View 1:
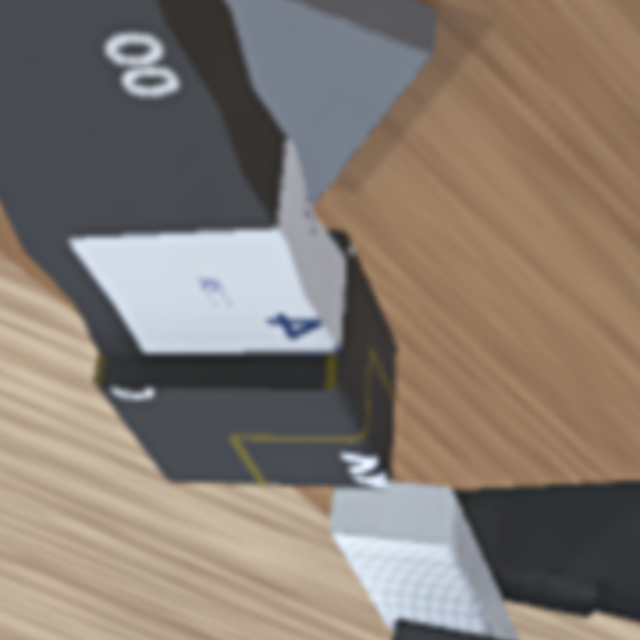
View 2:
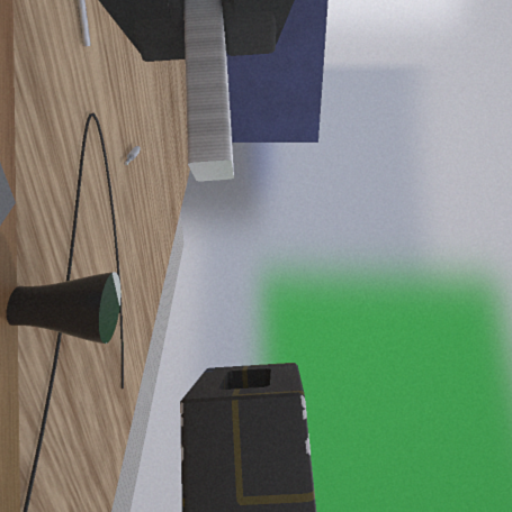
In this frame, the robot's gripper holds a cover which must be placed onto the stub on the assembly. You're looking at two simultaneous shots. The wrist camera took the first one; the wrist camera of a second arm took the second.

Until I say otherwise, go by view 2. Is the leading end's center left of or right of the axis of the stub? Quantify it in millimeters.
3.1 mm right
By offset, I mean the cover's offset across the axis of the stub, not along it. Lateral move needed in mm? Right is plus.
-3.1 mm
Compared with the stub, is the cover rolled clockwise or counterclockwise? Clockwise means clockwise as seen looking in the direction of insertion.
counterclockwise
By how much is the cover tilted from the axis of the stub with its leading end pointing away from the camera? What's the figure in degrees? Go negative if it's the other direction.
0
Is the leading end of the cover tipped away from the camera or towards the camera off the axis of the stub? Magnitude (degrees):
0°
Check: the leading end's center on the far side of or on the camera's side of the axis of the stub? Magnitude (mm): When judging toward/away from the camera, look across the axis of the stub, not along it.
3.0 mm to the far side
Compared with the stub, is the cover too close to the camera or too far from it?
Too far
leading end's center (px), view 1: x=280, y=410
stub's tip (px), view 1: x=391, y=511
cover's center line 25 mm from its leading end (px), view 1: x=186, y=251
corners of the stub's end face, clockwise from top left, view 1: x=335, y=477, x=454, y=487, x=450, y=547, x=328, y=534
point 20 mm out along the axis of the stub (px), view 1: x=339, y=415
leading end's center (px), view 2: x=246, y=378
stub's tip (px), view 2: x=212, y=171
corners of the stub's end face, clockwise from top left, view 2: x=187, y=162, x=231, y=159, x=234, y=178, x=196, y=181
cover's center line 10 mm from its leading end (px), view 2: x=253, y=474
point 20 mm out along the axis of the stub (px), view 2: x=219, y=327
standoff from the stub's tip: 26.3 mm
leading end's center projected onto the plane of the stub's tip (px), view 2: x=233, y=175
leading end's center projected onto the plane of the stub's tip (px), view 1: x=355, y=537
